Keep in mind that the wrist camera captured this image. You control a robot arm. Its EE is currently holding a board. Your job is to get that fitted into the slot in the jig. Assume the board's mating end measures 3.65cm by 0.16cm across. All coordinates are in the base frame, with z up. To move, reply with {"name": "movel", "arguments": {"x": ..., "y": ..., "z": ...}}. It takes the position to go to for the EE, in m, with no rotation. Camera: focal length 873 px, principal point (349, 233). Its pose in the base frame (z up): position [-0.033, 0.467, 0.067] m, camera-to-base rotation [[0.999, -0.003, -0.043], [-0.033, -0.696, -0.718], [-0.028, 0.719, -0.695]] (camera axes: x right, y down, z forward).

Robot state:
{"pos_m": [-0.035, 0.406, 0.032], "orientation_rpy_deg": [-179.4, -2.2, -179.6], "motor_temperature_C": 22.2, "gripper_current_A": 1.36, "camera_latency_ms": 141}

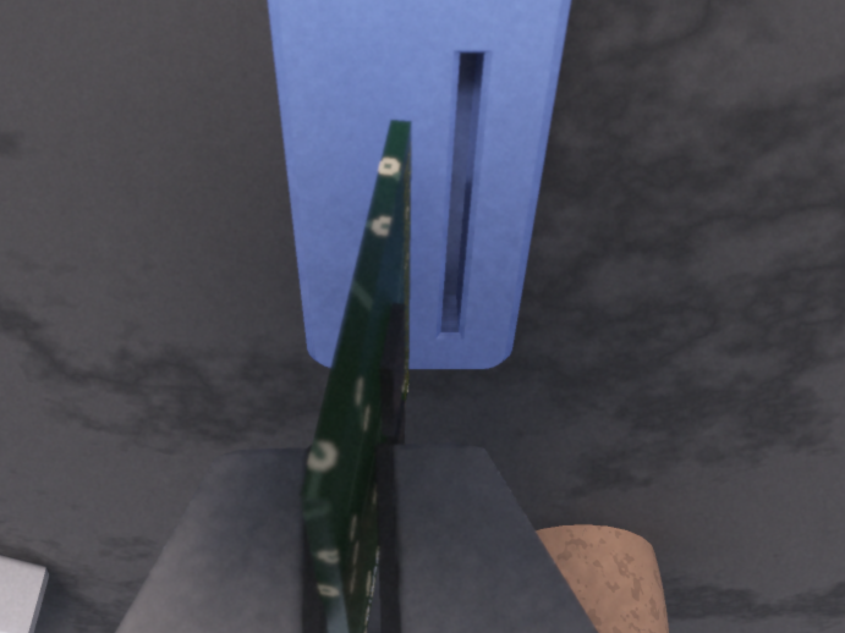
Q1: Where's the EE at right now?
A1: [-0.035, 0.406, 0.032]
